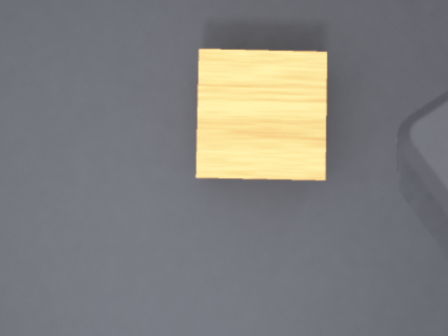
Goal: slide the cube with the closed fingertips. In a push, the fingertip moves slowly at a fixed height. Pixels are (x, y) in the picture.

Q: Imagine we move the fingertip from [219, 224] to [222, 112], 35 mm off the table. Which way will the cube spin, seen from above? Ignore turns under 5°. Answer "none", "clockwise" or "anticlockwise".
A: clockwise
